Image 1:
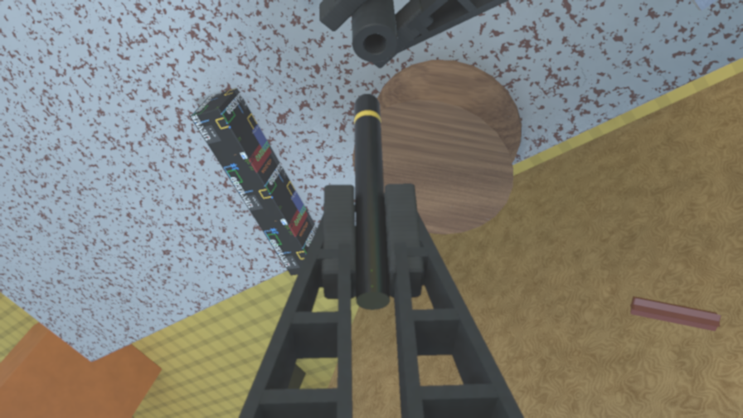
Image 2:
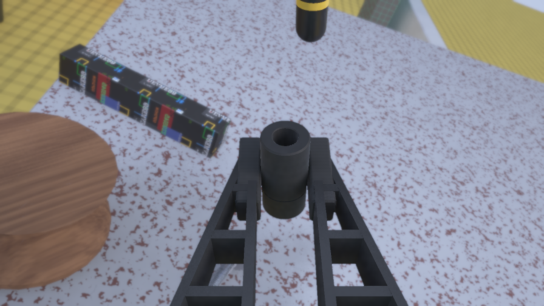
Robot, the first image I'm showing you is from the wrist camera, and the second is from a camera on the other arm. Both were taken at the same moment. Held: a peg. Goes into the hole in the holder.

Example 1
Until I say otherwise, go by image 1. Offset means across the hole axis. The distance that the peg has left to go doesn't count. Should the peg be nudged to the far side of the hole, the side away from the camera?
Yes

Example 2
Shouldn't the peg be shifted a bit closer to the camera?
No

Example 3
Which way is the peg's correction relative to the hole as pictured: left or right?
Right

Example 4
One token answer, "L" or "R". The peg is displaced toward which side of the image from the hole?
L

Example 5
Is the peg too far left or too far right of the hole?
left
